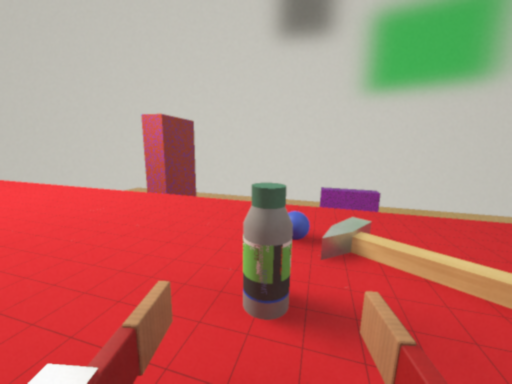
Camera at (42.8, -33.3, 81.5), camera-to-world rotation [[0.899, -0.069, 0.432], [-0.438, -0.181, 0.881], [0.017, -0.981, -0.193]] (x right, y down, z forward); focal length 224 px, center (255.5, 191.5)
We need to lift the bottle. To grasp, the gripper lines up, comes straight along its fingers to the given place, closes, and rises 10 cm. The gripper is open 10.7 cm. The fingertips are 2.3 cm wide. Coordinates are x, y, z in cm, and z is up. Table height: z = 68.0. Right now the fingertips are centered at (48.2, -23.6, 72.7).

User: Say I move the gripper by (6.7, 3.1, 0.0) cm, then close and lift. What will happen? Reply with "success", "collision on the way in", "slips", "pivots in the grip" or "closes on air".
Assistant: collision on the way in

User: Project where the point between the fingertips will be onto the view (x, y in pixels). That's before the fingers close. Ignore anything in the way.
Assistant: (318, 258)

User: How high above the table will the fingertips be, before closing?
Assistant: 4.7 cm

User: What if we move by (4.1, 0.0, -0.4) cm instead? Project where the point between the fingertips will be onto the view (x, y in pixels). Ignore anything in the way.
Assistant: (320, 294)

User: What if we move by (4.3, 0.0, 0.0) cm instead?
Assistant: (323, 287)

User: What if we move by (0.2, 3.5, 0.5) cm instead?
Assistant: (243, 267)

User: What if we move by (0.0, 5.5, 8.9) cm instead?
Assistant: (230, 145)

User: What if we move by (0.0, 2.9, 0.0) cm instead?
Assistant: (244, 280)

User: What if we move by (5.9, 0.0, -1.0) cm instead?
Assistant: (339, 294)

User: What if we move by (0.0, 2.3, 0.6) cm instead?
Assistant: (248, 275)
